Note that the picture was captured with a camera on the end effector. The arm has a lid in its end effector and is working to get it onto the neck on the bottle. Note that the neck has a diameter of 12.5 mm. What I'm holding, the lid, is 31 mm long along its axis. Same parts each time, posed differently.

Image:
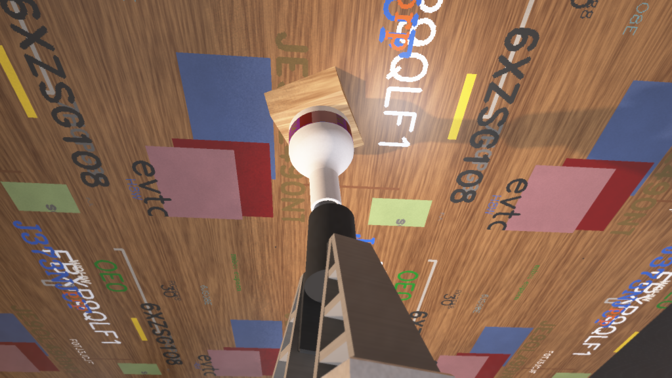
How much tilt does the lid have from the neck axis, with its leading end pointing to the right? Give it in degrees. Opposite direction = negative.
3

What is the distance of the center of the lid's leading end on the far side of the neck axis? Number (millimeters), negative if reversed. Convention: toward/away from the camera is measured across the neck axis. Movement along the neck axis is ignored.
-0.8

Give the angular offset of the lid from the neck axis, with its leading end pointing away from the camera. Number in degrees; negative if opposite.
12

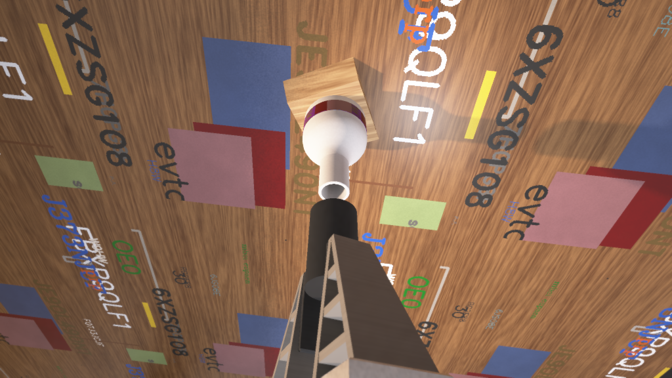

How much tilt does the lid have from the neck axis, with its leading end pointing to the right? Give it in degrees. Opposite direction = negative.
0

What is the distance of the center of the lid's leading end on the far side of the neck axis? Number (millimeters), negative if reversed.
0.0

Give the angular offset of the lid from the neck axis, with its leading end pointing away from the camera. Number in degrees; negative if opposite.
0

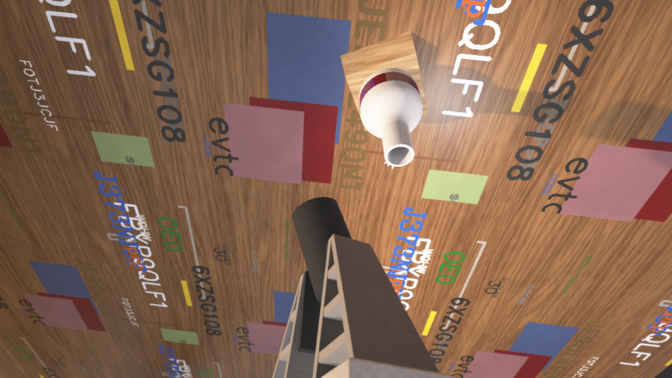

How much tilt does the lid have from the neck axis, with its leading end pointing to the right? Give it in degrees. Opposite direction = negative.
-18

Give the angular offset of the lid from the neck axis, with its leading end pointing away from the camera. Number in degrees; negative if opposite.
-10

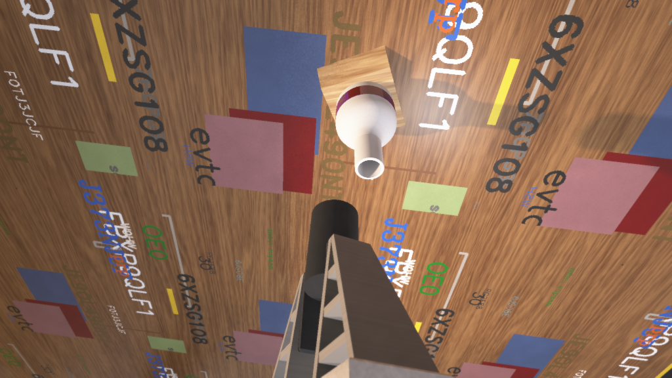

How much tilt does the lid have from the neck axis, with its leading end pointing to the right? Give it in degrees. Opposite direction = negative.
1

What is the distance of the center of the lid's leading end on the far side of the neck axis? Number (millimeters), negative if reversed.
0.9

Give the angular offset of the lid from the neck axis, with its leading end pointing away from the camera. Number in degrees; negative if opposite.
2

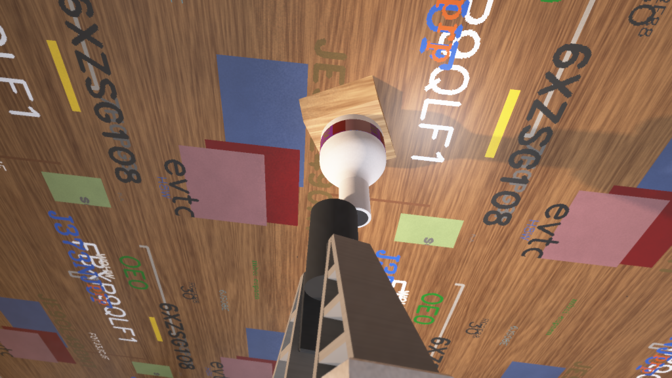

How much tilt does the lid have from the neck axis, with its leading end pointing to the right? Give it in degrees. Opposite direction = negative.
0

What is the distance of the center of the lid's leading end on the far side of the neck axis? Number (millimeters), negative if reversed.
-3.4

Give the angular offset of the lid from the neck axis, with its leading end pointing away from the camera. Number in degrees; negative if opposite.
0

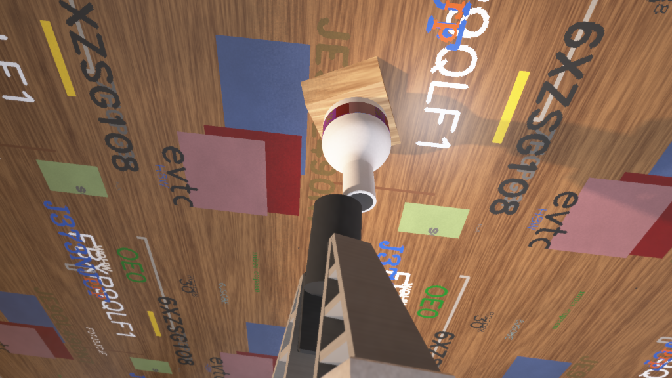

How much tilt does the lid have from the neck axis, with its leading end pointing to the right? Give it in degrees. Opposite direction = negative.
4

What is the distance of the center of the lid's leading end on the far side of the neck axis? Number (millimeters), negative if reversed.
0.0

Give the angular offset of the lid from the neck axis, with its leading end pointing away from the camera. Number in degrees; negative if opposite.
-10

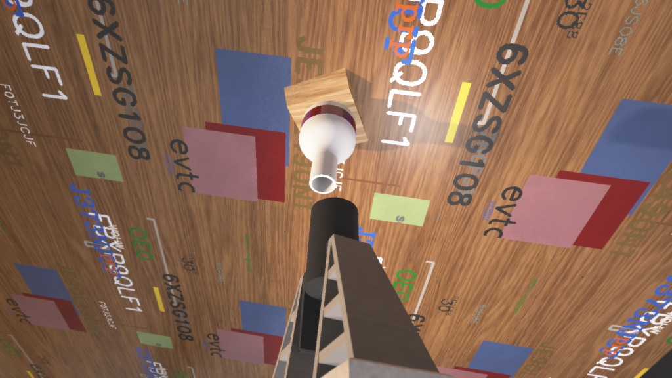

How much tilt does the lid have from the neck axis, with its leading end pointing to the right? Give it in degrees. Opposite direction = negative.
-2

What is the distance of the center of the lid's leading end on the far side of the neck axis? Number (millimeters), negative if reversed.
-14.0

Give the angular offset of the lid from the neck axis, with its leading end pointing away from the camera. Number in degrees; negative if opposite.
-3

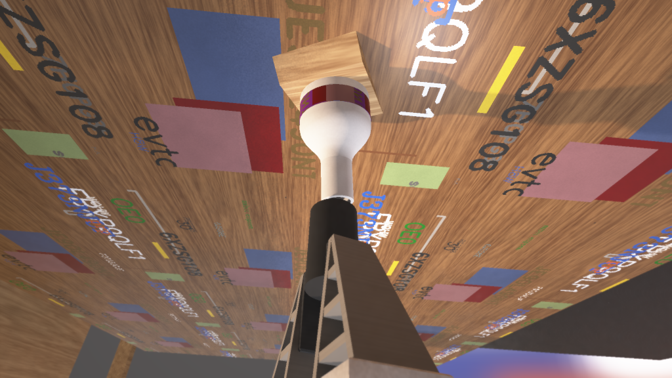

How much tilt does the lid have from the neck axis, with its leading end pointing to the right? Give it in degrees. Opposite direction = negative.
2

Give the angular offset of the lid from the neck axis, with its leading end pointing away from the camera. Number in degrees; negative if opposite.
20
